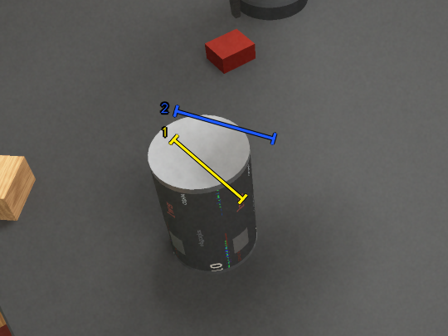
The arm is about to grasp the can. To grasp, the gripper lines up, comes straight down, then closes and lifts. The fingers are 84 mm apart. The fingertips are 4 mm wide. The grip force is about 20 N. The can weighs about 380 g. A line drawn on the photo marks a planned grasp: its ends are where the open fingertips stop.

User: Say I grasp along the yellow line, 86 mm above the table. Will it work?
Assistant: Yes.
